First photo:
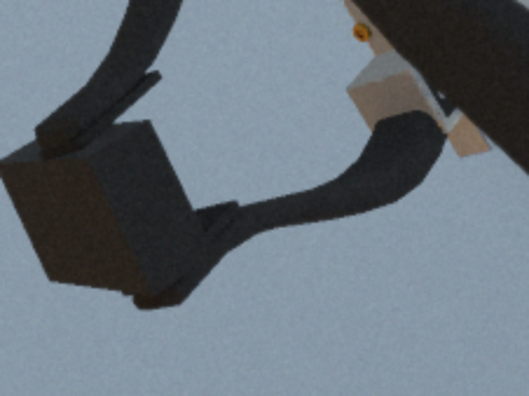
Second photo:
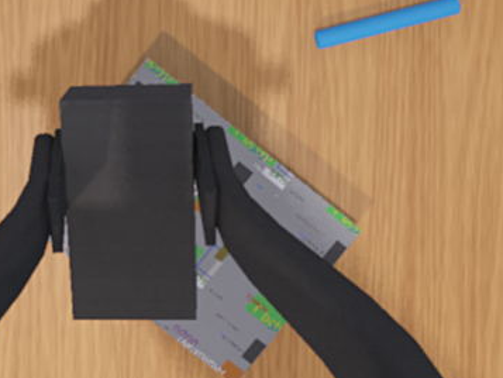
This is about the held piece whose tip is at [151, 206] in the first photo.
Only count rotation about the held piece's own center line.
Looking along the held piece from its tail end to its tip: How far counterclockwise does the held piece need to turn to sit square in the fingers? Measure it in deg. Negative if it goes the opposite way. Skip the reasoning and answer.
-6
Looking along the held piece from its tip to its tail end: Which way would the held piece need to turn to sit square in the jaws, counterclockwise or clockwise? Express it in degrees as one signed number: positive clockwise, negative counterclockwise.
-6
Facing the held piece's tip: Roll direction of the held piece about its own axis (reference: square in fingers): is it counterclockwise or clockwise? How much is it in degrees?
clockwise, 6°
